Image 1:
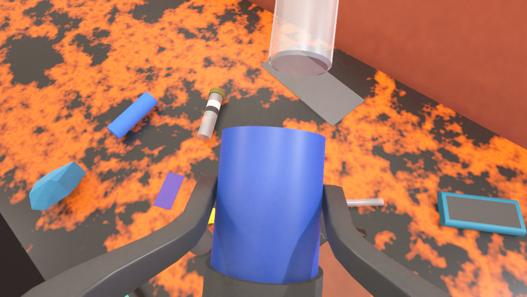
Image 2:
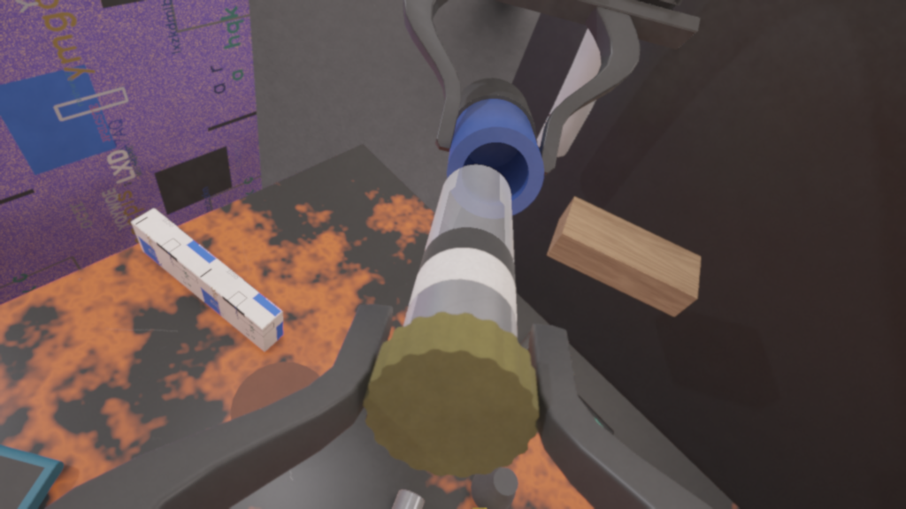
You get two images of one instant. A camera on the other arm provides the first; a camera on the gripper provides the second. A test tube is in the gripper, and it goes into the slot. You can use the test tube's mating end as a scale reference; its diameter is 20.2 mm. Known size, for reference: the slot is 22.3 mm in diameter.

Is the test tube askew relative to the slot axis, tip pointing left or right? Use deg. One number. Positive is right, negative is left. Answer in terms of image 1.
-3

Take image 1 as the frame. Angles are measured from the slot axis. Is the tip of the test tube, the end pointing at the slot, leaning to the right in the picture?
No

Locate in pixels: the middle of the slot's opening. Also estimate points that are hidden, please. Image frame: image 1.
(273, 135)

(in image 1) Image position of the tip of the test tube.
(299, 66)

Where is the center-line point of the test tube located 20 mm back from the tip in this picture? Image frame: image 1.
(306, 7)

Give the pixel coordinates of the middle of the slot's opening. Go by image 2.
(495, 174)

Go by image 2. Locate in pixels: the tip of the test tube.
(476, 197)

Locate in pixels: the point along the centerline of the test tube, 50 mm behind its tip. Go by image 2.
(465, 287)

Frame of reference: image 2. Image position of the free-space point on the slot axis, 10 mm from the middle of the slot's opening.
(496, 186)

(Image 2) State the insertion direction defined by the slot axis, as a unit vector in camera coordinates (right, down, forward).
[0.05, -0.50, 0.87]

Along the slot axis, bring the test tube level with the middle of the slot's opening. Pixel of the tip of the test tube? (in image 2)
(476, 170)

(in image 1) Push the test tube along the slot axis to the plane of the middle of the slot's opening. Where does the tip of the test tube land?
(294, 137)
